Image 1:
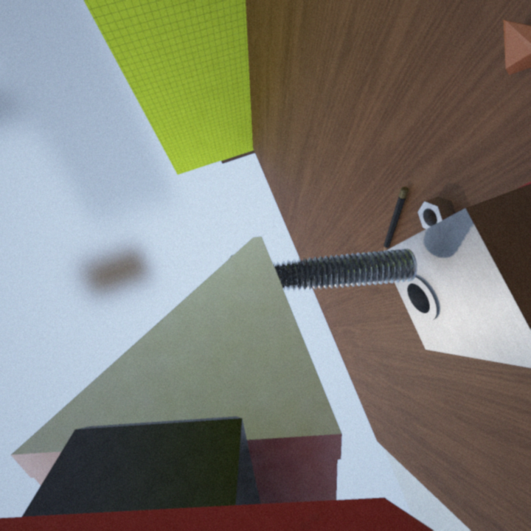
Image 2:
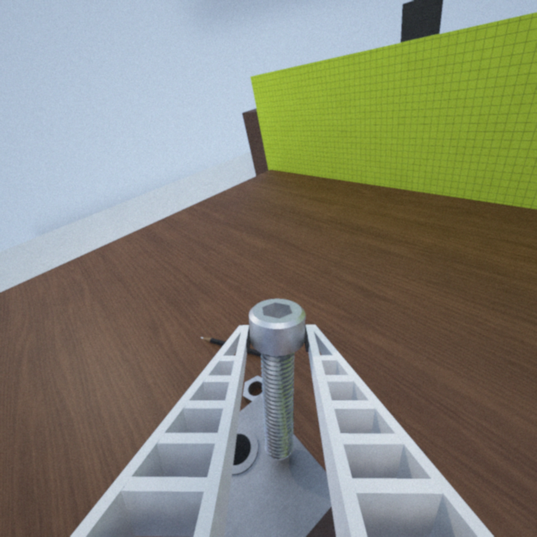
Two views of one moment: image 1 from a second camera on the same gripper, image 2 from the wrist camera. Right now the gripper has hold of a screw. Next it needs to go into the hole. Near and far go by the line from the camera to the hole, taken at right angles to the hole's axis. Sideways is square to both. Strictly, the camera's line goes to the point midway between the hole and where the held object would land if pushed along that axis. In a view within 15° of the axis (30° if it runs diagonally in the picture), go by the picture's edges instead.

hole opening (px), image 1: (418, 298)
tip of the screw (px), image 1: (409, 264)
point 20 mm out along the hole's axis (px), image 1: (384, 311)
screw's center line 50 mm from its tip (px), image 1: (302, 274)
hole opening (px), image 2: (236, 448)
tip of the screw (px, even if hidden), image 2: (278, 446)
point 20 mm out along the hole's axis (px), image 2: (227, 432)
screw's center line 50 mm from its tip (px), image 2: (277, 373)
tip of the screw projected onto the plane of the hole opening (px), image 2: (281, 453)
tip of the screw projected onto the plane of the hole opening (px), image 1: (423, 259)

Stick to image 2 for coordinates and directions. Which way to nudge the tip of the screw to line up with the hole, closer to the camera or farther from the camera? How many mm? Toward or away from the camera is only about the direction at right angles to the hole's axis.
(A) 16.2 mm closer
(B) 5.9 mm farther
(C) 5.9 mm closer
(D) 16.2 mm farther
D

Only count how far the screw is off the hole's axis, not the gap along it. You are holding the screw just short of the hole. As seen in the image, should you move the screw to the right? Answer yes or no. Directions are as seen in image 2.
No

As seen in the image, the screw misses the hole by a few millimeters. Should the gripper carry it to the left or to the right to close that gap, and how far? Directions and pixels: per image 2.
To the left, 20.8 mm

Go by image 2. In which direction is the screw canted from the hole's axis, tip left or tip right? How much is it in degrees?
left, 15 degrees

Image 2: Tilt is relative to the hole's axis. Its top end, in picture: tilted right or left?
right

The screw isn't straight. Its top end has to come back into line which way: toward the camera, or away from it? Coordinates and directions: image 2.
toward

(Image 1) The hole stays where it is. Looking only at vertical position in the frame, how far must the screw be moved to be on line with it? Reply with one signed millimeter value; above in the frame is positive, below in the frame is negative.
-16.5 mm
